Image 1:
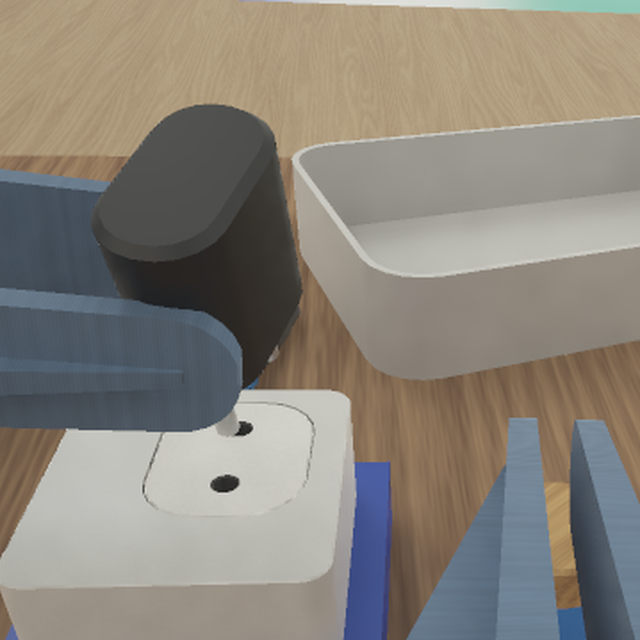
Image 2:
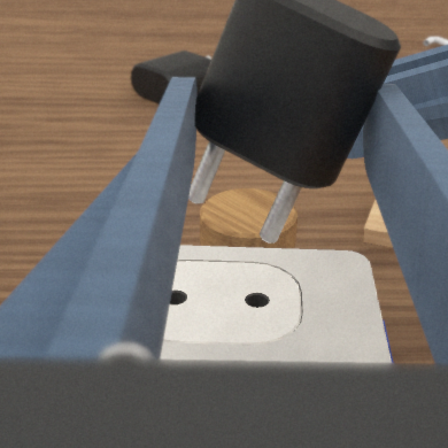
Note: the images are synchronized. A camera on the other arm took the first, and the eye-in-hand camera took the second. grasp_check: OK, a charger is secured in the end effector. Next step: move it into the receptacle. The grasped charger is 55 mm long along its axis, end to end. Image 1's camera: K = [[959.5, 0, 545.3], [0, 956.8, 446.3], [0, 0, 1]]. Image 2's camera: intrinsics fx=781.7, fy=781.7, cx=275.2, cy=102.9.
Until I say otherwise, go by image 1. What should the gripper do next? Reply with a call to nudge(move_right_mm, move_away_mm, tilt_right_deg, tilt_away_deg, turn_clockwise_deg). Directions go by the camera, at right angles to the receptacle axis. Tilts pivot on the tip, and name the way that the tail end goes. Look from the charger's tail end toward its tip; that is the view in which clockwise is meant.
nudge(-4.9, 4.0, 5, 19, -18)
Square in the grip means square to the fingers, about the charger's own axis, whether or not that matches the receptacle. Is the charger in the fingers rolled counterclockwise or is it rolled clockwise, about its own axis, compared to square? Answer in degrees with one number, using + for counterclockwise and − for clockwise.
-20
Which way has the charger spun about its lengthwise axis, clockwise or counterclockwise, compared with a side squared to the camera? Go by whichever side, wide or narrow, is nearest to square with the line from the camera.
Clockwise
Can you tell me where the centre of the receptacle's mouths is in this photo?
[232, 455]
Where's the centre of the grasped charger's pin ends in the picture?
[248, 391]
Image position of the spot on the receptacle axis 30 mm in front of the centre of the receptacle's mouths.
[212, 329]
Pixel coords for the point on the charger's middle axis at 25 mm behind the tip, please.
[223, 304]
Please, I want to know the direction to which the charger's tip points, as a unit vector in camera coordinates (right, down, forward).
[-0.08, 0.56, 0.83]
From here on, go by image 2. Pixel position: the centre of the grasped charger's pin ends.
[230, 218]
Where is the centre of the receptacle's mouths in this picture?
[216, 298]
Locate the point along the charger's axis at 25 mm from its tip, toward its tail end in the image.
[271, 126]
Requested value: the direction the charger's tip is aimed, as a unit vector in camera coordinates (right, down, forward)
[-0.38, 0.86, 0.35]
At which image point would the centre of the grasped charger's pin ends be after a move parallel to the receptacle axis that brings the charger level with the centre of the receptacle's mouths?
[229, 284]
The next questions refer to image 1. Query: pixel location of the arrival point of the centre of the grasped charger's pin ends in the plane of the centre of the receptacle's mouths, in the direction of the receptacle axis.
[258, 463]
